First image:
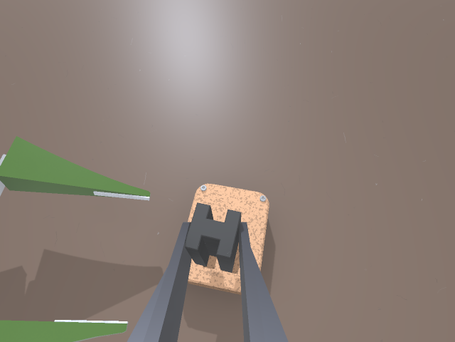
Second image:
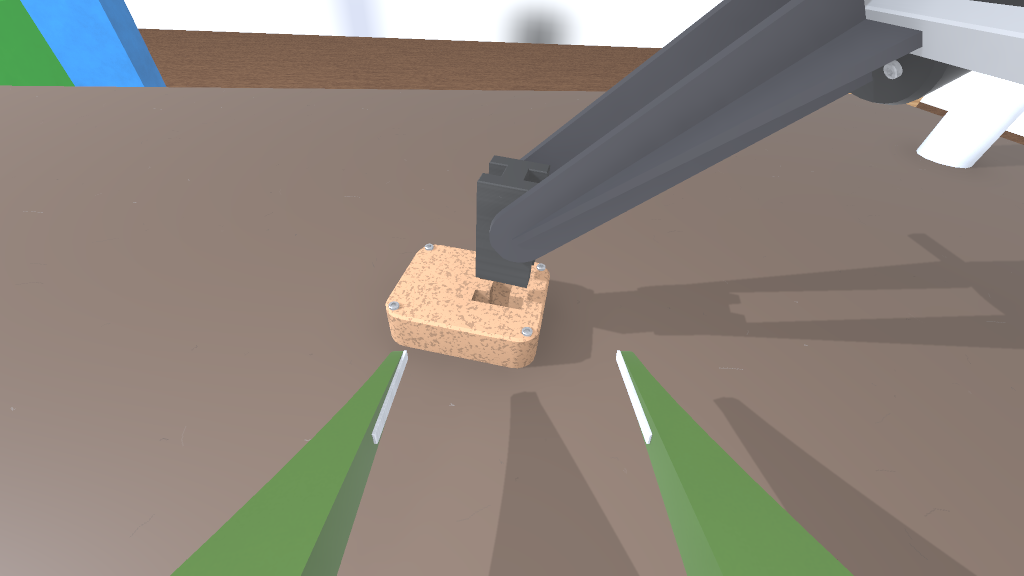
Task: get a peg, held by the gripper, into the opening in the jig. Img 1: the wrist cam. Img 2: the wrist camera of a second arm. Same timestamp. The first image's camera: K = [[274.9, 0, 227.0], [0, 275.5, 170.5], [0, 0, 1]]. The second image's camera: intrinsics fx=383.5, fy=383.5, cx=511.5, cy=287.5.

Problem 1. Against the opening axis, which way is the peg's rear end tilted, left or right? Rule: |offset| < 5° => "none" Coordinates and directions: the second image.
none

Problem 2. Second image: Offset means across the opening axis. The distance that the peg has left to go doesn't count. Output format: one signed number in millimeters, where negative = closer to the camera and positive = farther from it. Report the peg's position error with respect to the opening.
-3.1

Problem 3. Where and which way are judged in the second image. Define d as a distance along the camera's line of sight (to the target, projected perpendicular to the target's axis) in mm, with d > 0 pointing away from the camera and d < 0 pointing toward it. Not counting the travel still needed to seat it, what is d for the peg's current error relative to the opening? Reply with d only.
-3.1

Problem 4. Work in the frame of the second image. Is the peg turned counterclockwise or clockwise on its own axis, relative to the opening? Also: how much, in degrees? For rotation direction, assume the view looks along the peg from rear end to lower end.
2° clockwise

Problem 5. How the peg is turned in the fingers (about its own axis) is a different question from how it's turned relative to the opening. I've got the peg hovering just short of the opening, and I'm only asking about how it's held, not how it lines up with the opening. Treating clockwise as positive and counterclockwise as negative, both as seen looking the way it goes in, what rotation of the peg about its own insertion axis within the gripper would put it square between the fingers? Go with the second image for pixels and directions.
-14°

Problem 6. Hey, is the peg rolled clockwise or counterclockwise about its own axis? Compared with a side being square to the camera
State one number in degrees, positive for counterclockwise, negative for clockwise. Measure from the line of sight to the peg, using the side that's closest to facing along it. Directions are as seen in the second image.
-10

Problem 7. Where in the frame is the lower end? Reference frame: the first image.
(218, 249)

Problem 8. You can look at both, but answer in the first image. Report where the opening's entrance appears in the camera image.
(223, 252)

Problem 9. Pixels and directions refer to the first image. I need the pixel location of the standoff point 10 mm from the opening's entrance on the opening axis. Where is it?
(223, 249)

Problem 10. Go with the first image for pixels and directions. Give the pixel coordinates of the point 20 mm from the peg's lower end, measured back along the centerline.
(216, 242)

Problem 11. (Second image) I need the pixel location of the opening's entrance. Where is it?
(501, 288)

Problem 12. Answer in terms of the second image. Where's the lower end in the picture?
(507, 267)

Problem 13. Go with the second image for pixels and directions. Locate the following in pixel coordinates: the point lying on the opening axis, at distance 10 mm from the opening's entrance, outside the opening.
(502, 272)

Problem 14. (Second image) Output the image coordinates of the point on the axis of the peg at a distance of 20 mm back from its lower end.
(510, 230)

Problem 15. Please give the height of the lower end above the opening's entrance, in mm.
16.3

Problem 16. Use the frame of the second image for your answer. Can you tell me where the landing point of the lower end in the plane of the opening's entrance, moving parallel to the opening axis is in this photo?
(504, 292)

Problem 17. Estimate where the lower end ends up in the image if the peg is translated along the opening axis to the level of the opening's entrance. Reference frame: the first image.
(219, 255)

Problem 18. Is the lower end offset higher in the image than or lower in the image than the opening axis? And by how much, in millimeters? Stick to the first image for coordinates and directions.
1.9 mm lower
